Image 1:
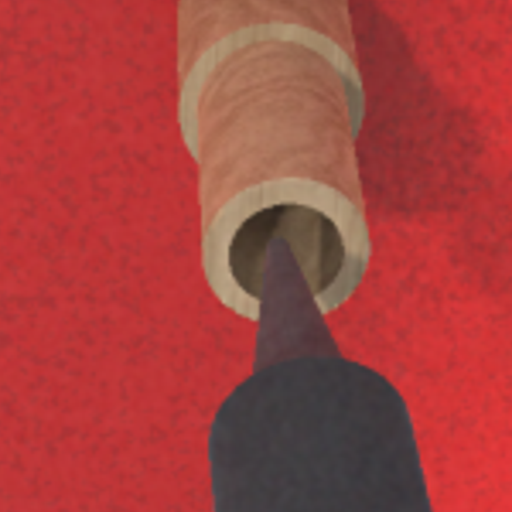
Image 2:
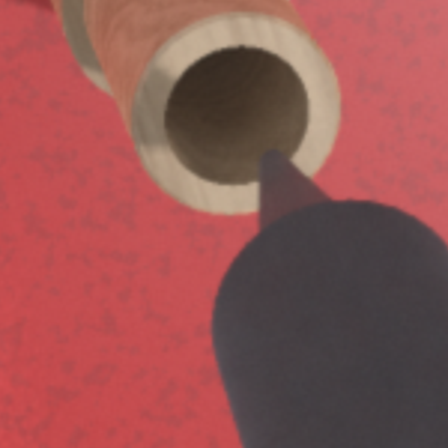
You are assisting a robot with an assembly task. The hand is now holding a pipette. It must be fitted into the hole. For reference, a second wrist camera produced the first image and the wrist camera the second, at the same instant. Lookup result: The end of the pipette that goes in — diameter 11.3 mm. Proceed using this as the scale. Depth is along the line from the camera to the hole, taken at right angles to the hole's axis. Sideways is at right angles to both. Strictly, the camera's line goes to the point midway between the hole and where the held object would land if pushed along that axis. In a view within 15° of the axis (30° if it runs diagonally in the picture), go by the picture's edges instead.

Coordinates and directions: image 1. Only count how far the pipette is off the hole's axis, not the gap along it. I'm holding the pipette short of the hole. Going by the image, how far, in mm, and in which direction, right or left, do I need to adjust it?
0.7 mm, right
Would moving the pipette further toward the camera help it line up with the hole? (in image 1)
No
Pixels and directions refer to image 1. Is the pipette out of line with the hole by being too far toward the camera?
Yes
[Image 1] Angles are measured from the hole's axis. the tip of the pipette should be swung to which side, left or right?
right
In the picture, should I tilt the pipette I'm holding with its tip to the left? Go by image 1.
No
